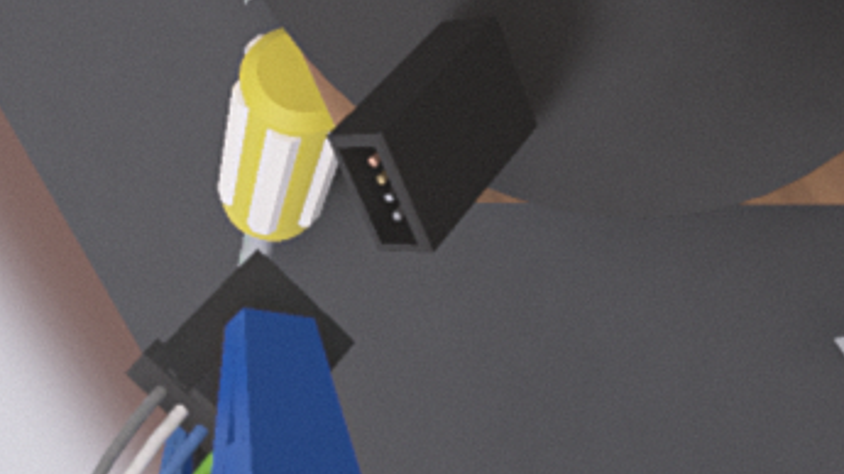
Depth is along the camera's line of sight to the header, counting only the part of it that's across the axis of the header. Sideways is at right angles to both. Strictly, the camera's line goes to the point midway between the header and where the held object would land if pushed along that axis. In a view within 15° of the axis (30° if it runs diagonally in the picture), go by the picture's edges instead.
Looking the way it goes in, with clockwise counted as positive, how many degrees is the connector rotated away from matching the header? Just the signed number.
-32.4

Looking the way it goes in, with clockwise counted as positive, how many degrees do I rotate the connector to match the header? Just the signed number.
+32.4

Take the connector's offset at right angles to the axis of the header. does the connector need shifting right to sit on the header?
no

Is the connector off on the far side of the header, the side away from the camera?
No
